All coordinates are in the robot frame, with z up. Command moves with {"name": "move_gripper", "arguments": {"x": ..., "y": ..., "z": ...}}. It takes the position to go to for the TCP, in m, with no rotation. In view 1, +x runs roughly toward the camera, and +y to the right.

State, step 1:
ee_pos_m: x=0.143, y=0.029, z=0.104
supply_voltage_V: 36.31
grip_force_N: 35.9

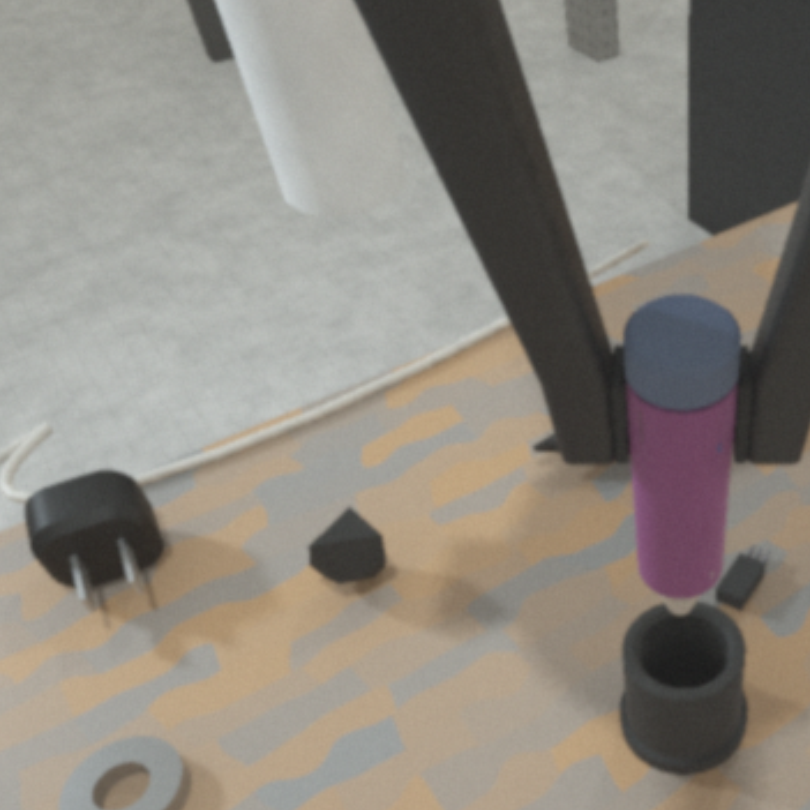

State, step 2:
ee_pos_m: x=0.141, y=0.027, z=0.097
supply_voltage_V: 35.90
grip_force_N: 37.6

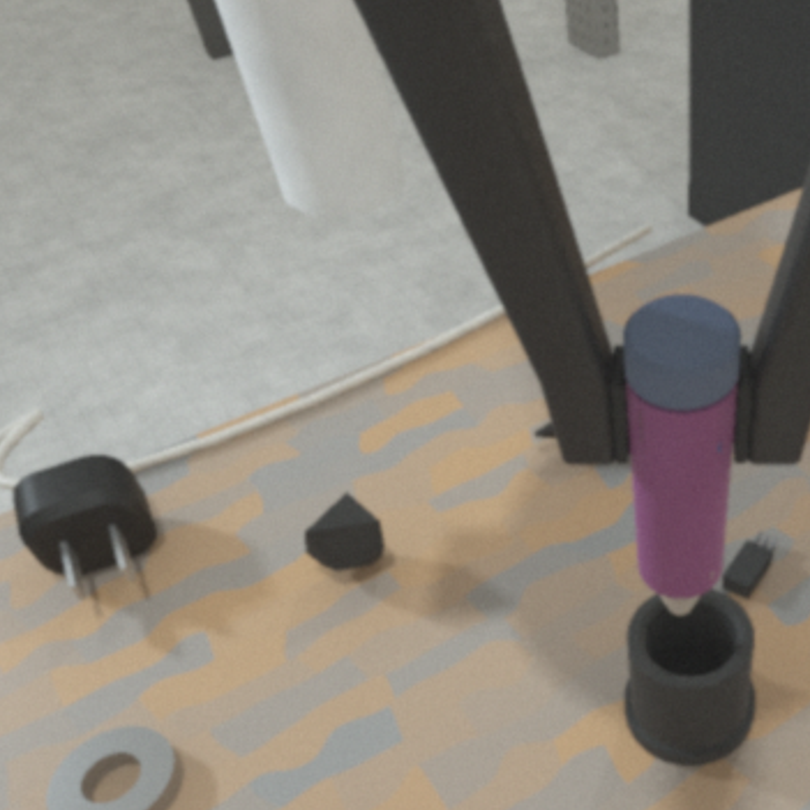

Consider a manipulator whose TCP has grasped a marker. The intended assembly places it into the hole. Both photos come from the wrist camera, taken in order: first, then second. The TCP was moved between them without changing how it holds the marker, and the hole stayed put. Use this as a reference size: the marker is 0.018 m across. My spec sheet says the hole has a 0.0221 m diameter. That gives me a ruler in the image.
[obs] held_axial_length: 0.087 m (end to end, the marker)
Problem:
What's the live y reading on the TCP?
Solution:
0.027 m
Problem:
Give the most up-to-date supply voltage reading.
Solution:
35.90 V
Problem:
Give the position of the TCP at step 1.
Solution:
x=0.143, y=0.029, z=0.104
